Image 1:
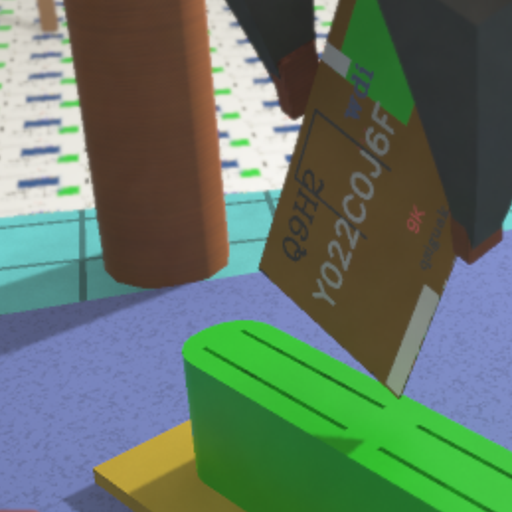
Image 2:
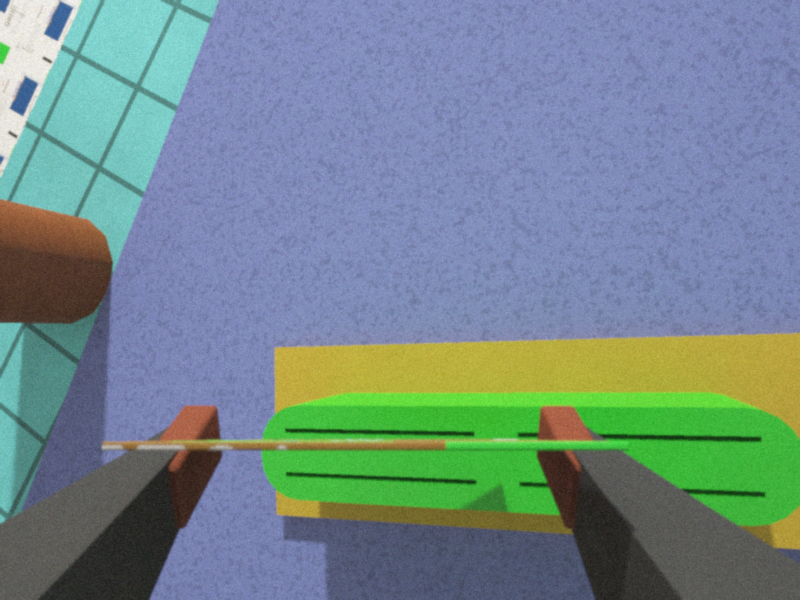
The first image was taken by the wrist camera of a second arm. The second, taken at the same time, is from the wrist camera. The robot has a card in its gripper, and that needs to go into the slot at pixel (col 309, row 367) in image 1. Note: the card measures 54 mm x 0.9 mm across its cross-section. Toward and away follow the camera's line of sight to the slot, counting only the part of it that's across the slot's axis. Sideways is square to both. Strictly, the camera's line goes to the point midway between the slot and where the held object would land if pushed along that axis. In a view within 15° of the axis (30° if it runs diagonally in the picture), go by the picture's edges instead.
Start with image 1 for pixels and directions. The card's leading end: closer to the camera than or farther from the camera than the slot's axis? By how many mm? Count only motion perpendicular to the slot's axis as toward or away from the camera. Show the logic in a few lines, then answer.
Image 1: tip at (326, 331), slot at (309, 367)
Image 2: tip at (385, 441), slot at (375, 432)
Let g be the gap along the axis, d the offset away from image 1's camera, and s the offset to the right in image 1
s ≈ 4.7 mm
In image 1 it looks 8.3 mm out along the axis: 0.85 g + 0.52 d = 8.3
In image 2 it looks 3.0 mm across the axis (down is positive): -0.9 d - 0.44 s = 3.0
Solving: g = 13.2 mm, d = -5.6 mm
=> Closer, 5.6 mm

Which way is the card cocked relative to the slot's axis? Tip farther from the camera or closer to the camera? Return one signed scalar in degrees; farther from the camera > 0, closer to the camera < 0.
+7

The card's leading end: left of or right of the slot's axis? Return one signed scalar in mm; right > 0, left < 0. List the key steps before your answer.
Tip at (326, 331), slot at (309, 367)
Gap along the axis ≈ 13.3 mm
Pushed straight in, it lands at (328, 377)
Its miss has a component of 18.9 px right
Scale that way ≈ 4.02 px/mm
Offset = 18.9 / 4.02 = 4.7 mm
=> +4.7

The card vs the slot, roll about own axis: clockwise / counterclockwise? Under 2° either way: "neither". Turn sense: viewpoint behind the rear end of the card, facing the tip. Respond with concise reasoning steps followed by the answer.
Across its tip, its midline runs from (262, 272) to (395, 395)
Matched to the slot, that would run from (262, 272) to (395, 395)
So it's rolled about 0°
=> neither
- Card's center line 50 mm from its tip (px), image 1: (386, 157)
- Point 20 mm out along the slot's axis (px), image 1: (304, 297)
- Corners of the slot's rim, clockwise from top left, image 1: (241, 332), (245, 330), (383, 405), (379, 407)
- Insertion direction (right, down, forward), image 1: [-0.01, 0.88, 0.47]
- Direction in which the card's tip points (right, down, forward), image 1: [-0.33, 0.79, 0.51]
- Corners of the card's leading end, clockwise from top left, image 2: (281, 439), (489, 439), (489, 443), (281, 443)
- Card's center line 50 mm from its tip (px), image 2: (378, 443)
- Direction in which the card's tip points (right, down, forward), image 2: [0.00, 0.23, 0.97]
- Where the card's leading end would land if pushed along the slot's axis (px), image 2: (401, 432)

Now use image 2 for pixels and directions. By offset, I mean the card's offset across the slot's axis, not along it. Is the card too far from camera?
No

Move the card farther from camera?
Yes
